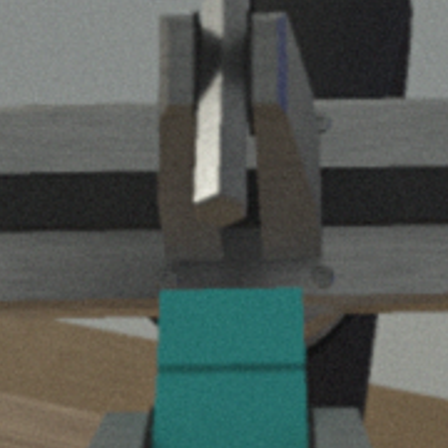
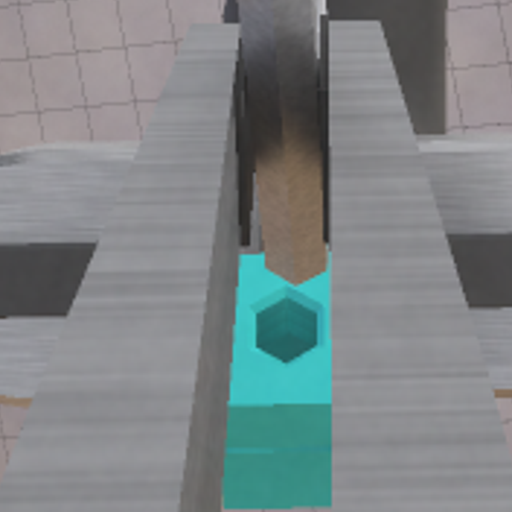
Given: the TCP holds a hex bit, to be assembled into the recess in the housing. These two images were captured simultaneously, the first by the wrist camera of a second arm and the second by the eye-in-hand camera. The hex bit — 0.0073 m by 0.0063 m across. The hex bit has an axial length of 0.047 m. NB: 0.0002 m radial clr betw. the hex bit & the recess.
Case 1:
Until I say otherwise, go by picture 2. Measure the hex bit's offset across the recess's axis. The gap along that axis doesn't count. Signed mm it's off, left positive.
-1.8 mm
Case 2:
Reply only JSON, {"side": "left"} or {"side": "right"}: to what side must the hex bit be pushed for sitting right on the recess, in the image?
{"side": "left"}
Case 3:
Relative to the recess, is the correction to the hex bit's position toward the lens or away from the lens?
Away from the lens
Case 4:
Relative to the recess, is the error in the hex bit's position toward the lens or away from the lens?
Toward the lens
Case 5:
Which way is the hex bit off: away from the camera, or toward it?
toward
